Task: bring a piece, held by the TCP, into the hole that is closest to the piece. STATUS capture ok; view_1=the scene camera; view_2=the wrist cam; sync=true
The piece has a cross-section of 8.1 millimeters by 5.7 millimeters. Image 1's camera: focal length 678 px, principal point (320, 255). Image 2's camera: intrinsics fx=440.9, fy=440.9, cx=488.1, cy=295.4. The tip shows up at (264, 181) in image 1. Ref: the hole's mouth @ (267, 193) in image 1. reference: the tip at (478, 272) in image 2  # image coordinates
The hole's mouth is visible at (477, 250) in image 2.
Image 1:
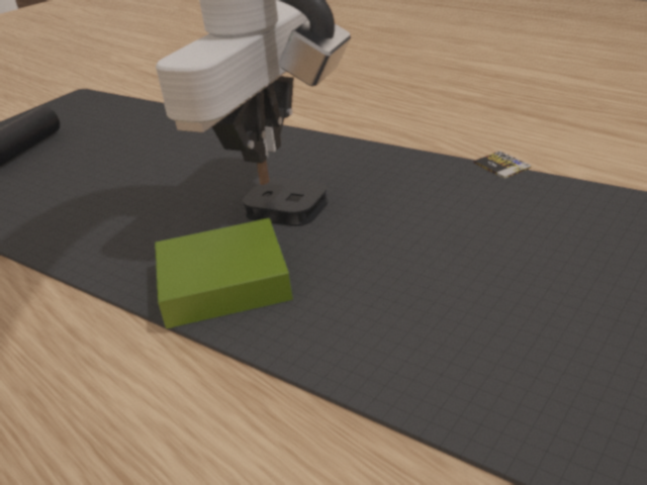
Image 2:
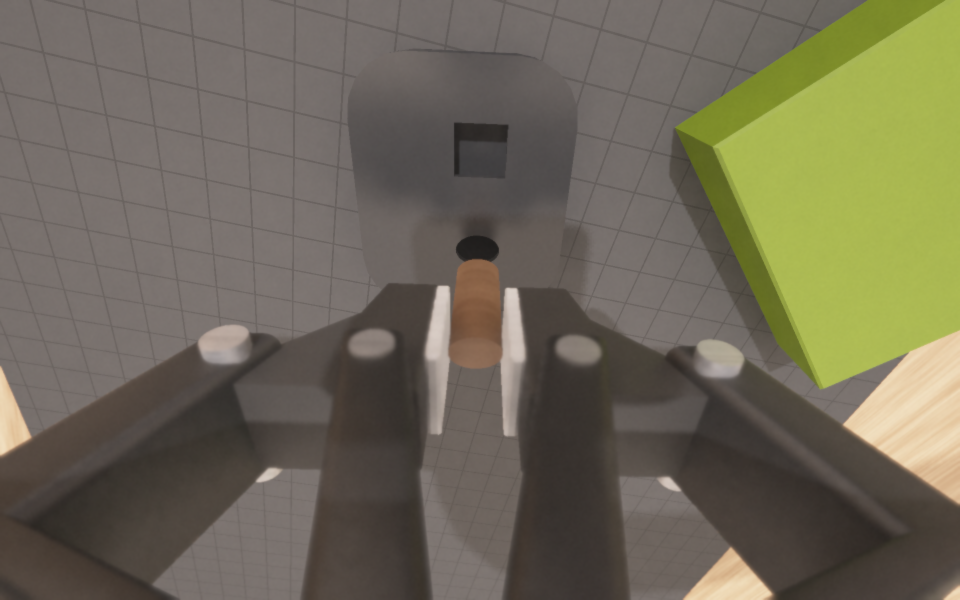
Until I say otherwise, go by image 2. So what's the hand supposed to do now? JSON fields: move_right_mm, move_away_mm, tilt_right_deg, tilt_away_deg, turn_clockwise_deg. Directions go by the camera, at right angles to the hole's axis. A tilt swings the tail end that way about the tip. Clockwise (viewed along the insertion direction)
{"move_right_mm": -0.2, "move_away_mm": -0.4, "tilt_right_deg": 0, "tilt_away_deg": 0, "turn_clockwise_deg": 0}
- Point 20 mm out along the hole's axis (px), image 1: (262, 166)
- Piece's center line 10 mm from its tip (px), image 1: (262, 168)
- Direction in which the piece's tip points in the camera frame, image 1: [0.10, 0.83, 0.54]
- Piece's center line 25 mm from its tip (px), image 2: (475, 352)
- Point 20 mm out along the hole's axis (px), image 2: (475, 300)
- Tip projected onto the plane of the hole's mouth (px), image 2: (478, 252)
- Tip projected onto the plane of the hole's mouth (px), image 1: (266, 194)
